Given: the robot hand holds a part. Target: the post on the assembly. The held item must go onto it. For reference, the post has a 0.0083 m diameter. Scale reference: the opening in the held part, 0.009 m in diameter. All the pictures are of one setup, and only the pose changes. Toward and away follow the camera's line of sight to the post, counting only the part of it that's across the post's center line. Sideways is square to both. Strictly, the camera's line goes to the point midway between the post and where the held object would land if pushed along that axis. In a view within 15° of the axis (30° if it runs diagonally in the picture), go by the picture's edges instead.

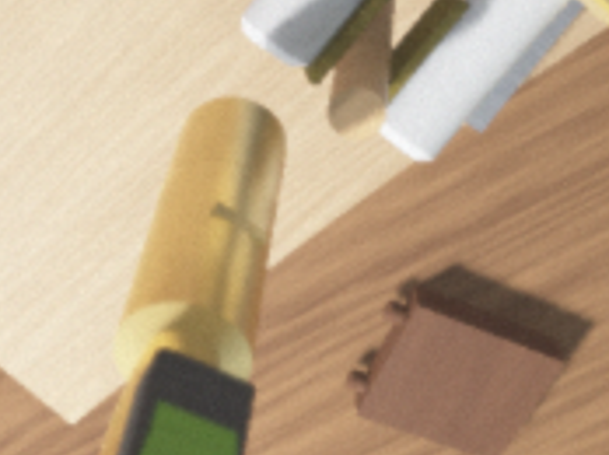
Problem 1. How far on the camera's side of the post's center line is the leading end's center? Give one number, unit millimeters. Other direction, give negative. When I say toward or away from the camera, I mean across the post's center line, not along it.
-7.9

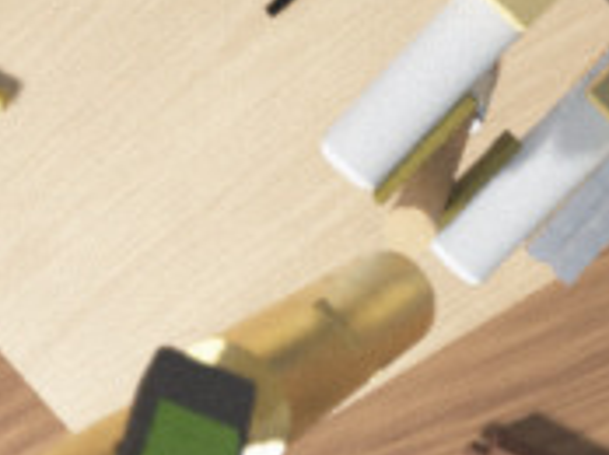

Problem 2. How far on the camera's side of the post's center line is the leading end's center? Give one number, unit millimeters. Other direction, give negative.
-3.8

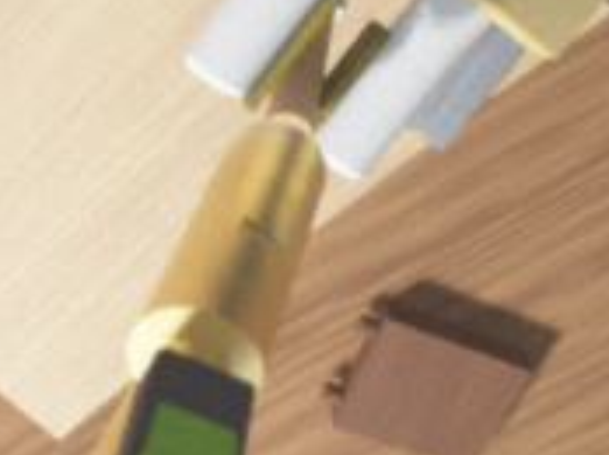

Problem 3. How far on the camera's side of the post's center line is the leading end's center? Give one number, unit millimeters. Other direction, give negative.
1.5

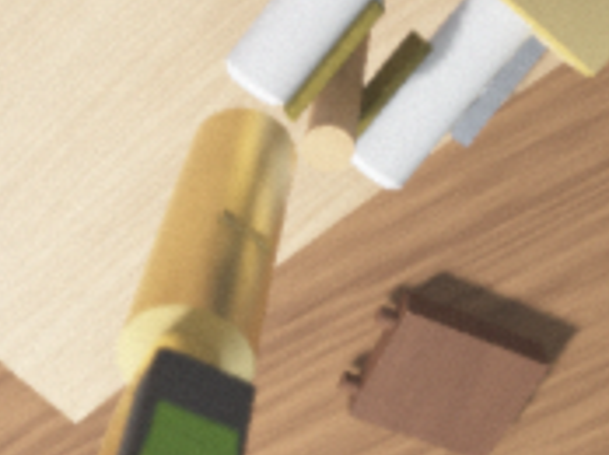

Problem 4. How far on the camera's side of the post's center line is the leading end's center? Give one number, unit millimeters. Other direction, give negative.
3.7

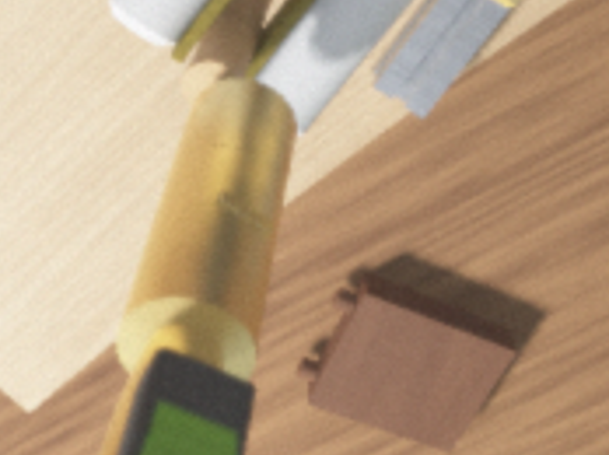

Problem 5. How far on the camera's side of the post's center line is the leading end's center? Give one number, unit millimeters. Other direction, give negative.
-2.4

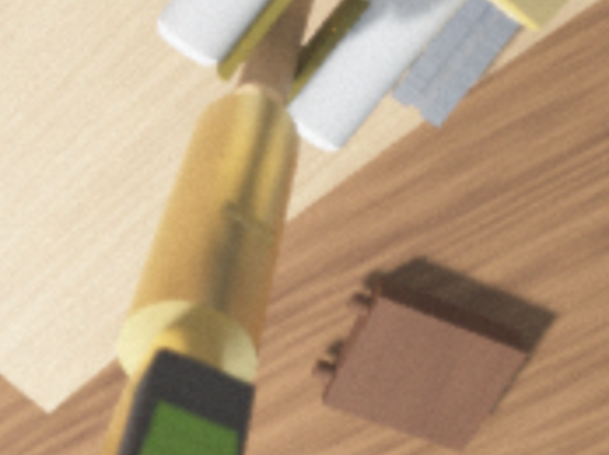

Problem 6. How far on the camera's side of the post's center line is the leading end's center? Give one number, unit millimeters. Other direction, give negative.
0.0

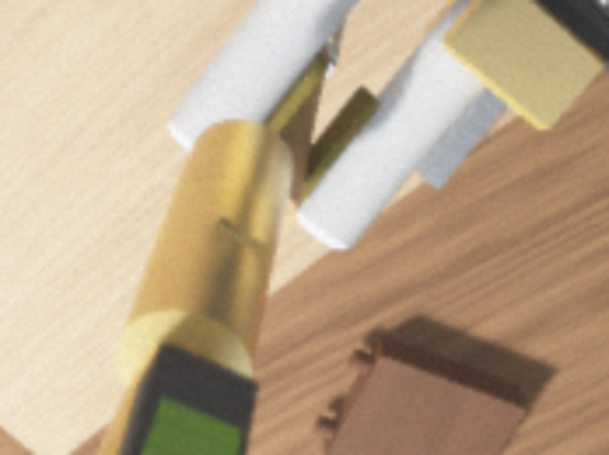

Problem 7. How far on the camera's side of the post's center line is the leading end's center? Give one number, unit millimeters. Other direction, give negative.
8.6

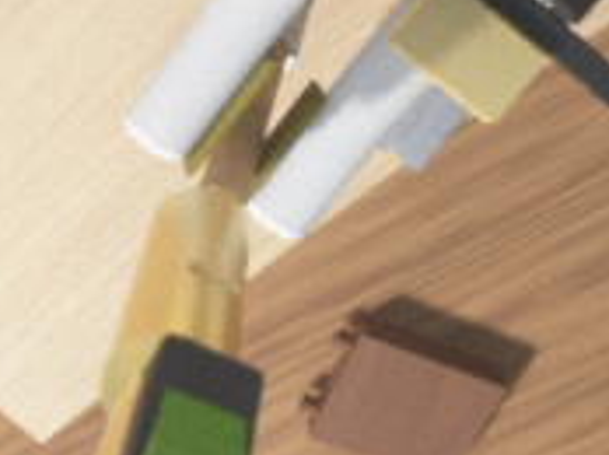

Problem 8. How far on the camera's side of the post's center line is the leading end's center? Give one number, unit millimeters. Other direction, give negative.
0.5
